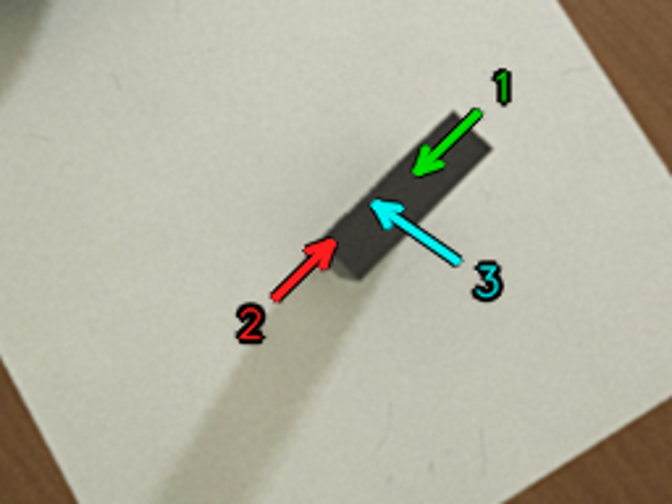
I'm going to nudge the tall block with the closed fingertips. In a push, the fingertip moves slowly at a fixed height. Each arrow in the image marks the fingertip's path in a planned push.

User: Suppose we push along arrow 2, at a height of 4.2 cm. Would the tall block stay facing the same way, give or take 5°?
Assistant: Yes.
